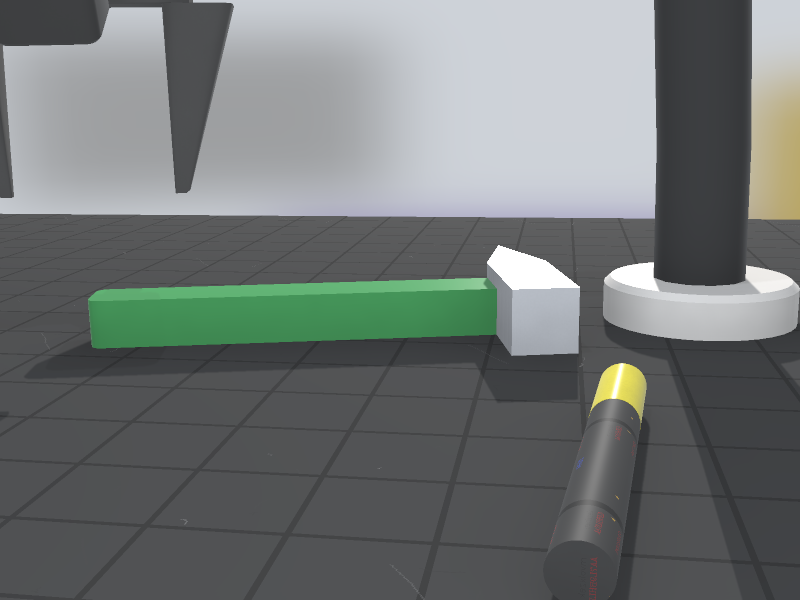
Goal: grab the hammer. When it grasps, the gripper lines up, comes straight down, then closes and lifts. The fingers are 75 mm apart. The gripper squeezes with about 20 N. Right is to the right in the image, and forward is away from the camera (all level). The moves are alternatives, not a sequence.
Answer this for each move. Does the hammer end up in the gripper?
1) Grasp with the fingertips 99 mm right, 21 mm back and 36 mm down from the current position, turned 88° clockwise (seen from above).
No
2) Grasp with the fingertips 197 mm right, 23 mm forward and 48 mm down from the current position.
No
